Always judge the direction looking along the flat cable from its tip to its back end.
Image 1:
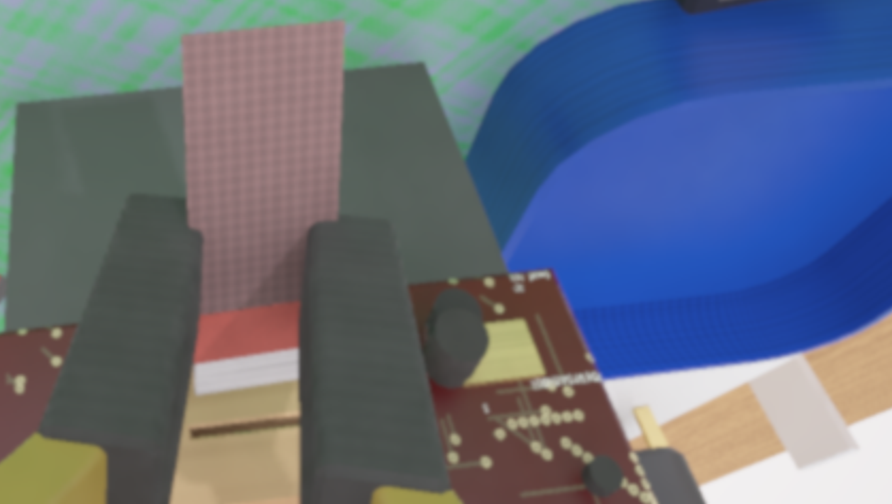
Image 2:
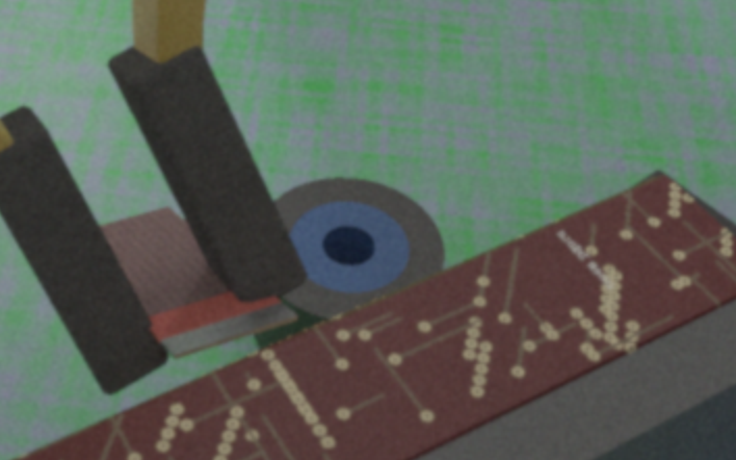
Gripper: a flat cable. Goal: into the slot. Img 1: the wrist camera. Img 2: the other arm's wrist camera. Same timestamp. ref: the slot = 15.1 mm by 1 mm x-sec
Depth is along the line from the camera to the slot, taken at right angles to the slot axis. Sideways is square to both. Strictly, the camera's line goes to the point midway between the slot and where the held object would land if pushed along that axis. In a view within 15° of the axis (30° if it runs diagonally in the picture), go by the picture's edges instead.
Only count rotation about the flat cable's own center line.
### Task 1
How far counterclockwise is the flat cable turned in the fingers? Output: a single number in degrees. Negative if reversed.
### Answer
-17

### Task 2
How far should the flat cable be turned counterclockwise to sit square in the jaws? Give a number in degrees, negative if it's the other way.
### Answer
17

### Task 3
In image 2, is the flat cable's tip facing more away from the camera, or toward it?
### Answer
toward
